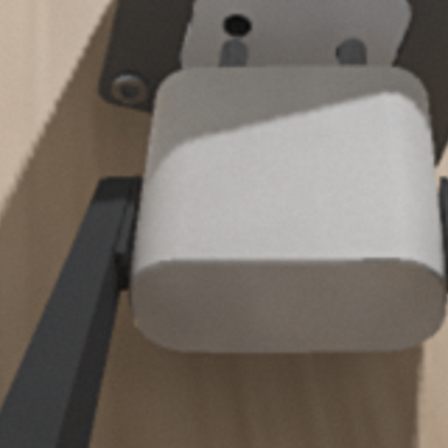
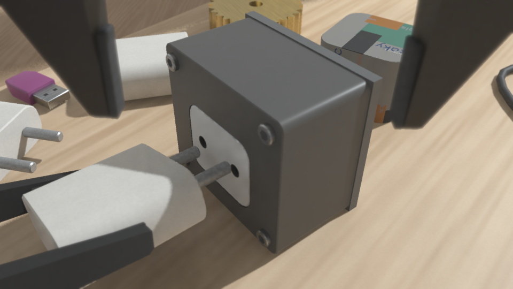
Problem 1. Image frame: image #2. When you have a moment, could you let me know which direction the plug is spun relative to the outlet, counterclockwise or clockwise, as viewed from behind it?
Counterclockwise
